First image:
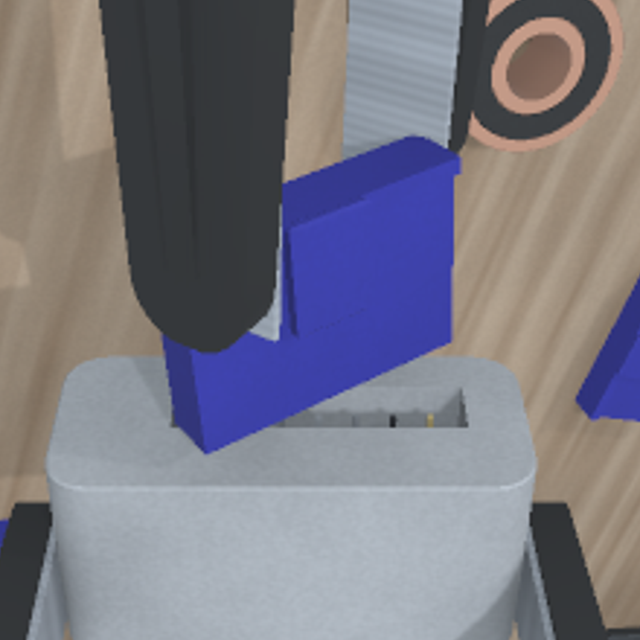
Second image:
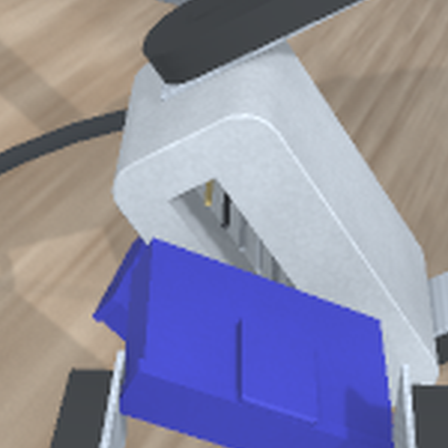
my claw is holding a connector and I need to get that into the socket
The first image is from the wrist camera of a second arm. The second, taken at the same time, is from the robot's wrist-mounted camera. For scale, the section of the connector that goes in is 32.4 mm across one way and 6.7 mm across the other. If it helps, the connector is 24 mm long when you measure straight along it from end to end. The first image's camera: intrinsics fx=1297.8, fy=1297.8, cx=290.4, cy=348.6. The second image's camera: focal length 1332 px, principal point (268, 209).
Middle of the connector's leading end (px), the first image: (318, 383)
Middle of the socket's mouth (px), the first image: (318, 406)
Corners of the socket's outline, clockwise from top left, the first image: (174, 387), (461, 387), (468, 426), (170, 426)
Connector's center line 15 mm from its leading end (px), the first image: (309, 269)
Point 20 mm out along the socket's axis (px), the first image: (321, 254)
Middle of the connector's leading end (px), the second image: (258, 295)
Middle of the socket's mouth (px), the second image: (258, 278)
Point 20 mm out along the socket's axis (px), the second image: (254, 383)
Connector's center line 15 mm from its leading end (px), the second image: (260, 380)
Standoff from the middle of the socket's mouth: 3.3 mm
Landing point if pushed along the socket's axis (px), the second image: (258, 279)
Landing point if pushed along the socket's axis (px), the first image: (317, 406)
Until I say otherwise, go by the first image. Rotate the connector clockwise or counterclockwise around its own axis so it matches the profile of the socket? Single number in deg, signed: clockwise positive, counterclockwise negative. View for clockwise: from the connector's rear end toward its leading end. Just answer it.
33
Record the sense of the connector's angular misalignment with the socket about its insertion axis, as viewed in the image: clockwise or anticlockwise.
anticlockwise
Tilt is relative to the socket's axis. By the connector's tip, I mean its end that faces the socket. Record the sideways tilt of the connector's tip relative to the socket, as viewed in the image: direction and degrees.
Right, 4°
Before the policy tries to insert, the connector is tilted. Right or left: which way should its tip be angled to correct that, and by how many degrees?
Left, 4 degrees
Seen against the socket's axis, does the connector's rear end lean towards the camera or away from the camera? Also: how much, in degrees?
0 deg
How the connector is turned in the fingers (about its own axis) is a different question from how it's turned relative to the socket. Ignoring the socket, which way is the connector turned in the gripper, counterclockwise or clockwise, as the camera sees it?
It's turned clockwise in the gripper.
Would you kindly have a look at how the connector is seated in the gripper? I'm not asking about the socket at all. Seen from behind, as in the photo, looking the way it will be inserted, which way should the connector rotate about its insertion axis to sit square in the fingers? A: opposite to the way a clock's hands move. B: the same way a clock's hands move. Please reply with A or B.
A
